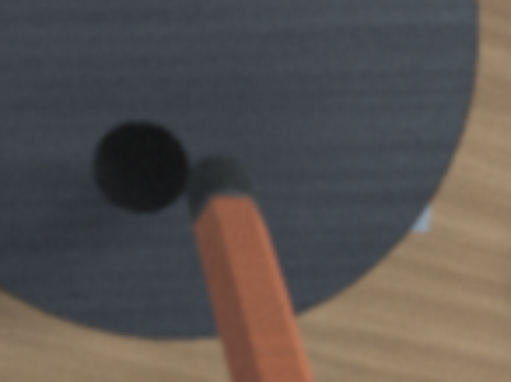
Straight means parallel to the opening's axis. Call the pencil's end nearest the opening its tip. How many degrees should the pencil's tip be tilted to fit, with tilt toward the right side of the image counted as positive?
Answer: 4°
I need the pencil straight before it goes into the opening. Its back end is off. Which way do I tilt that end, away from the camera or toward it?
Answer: Toward the camera.
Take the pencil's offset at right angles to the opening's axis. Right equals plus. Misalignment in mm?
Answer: 9 mm
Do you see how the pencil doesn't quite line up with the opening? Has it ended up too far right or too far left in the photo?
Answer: It's ended up too far right.
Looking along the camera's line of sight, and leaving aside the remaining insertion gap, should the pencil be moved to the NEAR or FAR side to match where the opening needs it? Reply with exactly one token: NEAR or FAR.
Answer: FAR
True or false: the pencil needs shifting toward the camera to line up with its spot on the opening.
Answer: False
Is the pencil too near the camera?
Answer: Yes
